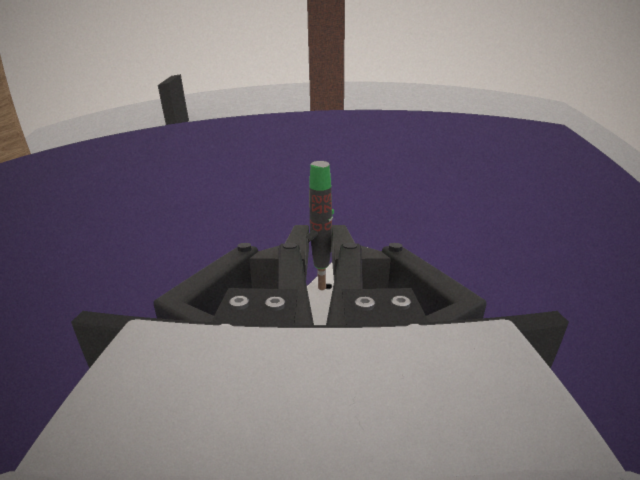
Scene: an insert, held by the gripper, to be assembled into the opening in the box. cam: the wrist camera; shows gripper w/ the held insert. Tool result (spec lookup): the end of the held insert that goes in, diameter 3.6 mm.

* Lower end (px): (321, 287)
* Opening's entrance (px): (328, 286)
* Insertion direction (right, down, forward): [0.02, 0.77, 0.64]
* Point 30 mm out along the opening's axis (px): (328, 235)
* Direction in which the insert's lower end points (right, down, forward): [0.02, 0.83, 0.56]
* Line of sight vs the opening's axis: 42°
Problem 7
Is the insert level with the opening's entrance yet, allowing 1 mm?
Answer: Yes
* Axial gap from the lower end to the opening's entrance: 0.3 mm
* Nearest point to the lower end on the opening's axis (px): (328, 285)
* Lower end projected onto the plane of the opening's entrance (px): (321, 288)
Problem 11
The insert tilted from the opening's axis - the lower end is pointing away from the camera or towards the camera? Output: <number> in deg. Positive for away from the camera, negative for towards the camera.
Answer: -6
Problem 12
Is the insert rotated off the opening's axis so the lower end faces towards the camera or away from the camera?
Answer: Towards
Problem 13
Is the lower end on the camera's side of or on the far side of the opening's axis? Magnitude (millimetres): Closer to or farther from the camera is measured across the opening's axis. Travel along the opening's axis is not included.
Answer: 1.2 mm to the camera's side
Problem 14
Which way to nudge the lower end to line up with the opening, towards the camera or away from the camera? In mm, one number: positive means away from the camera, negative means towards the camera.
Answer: 1.2
